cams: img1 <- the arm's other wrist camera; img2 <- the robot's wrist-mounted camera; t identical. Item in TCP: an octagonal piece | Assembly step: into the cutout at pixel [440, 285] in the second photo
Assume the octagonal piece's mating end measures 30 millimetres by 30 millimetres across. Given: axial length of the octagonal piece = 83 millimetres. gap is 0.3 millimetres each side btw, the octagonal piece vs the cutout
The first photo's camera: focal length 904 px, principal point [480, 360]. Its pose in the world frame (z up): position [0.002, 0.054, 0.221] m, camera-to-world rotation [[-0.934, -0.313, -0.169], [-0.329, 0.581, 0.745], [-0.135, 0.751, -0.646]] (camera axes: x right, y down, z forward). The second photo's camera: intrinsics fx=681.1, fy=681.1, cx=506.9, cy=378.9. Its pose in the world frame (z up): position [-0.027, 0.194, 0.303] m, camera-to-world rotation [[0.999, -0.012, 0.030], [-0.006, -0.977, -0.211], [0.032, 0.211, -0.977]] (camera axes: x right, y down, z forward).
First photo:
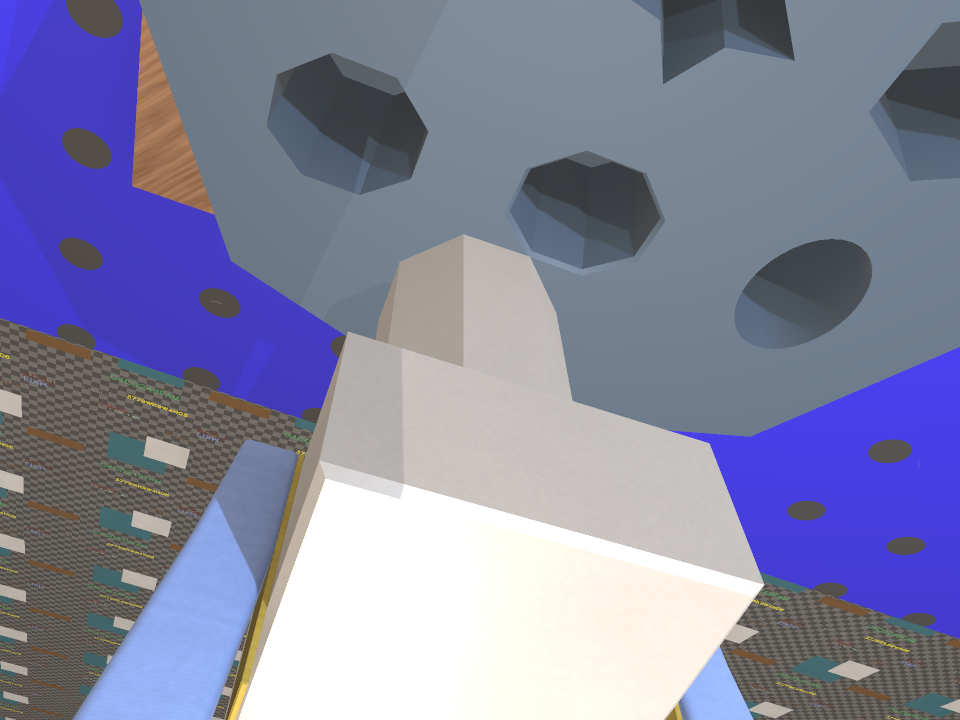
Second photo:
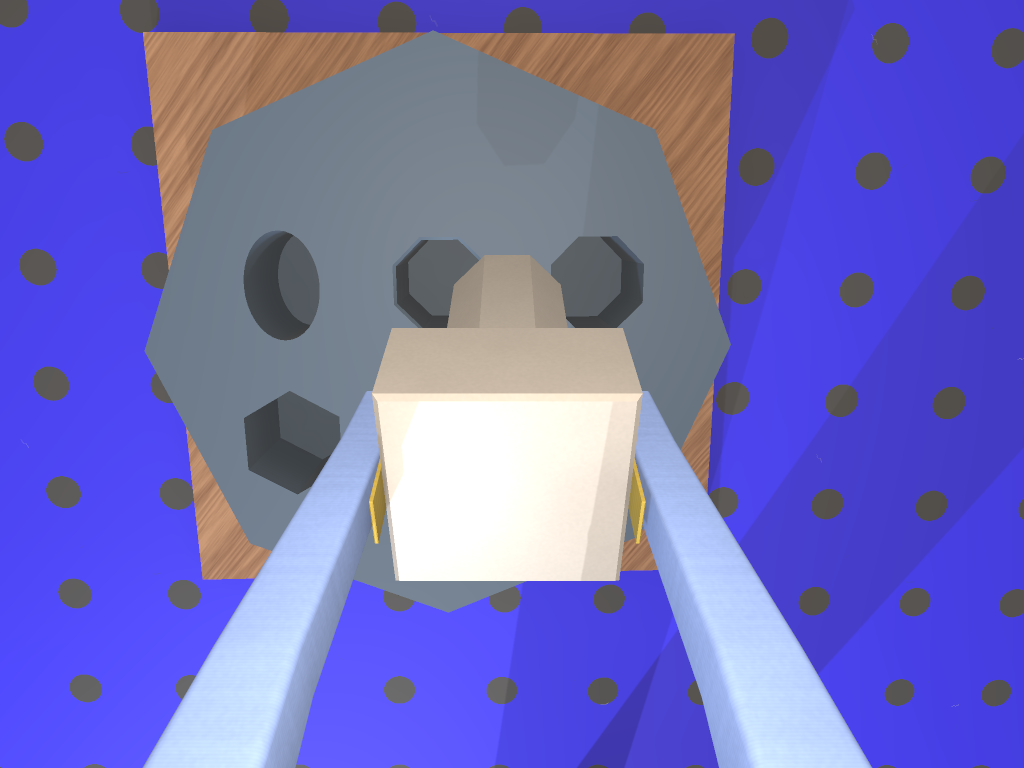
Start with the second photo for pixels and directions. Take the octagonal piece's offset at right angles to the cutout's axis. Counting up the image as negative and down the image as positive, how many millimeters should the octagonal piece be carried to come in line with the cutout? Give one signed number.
-2.2 mm
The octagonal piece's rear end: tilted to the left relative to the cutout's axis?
Yes
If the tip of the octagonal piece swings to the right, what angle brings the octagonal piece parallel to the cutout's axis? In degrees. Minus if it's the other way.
-2
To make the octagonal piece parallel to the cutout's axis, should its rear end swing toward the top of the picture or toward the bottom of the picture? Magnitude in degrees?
20° up
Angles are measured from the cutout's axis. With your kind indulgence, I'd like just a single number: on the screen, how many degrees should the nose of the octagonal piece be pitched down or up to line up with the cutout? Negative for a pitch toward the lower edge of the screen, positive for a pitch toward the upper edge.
-20°
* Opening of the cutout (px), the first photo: [584, 217]
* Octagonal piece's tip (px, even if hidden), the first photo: [467, 314]
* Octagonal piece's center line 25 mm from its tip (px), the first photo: [468, 388]
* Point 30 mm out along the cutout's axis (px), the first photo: [574, 315]
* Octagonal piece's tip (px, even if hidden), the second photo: [507, 303]
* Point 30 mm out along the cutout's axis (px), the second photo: [434, 292]
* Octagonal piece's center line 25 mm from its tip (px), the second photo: [507, 346]
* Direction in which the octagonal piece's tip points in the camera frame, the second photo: [0.00, -0.53, 0.85]
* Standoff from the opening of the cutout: 41.4 mm
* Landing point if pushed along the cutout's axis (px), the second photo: [503, 291]
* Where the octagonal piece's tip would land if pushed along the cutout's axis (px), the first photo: [495, 175]
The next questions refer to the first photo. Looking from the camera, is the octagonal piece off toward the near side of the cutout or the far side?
Near side
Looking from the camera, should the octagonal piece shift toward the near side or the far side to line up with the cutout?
Far side
